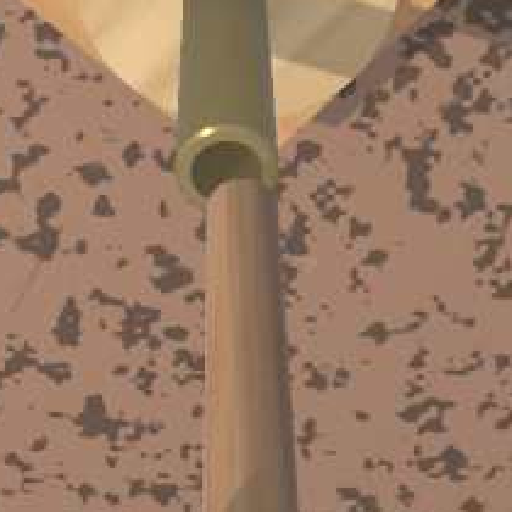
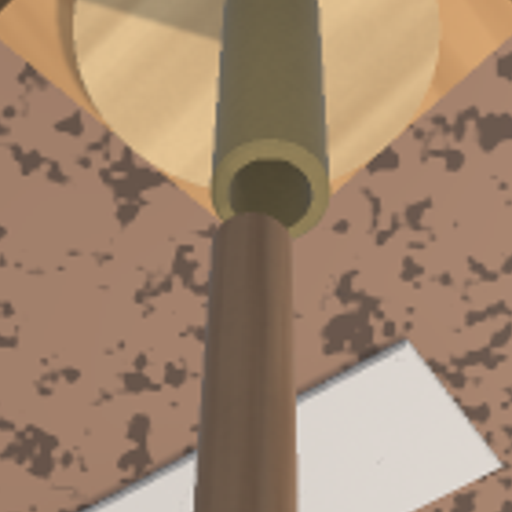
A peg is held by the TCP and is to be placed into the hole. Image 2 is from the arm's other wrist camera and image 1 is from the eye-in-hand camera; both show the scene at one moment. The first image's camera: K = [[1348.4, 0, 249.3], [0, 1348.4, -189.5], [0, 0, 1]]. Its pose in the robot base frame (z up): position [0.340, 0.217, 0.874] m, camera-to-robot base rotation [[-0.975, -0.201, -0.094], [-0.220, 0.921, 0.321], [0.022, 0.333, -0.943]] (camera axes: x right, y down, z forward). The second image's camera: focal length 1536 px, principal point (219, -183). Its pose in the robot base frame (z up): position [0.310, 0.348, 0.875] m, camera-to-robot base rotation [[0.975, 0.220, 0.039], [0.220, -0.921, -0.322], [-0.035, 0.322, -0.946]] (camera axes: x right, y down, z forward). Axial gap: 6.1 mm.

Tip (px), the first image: (242, 209)
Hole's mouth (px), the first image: (226, 172)
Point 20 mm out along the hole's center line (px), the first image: (228, 331)
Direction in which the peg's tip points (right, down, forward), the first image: [-0.02, -0.33, 0.94]
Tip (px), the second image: (252, 248)
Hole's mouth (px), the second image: (270, 194)
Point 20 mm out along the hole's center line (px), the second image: (269, 368)
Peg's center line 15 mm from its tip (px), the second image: (248, 386)
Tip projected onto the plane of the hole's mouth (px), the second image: (253, 201)
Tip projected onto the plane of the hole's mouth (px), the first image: (241, 166)
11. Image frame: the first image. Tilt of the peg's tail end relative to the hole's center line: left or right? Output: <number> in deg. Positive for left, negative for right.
0
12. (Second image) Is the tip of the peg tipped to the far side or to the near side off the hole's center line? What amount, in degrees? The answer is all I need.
0°
